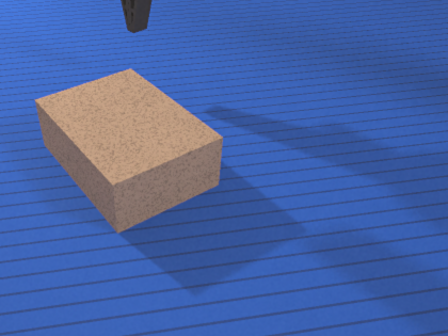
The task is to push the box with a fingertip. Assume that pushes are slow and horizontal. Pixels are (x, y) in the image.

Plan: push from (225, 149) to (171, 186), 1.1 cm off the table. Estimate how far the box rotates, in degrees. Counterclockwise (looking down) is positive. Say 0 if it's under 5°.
-30
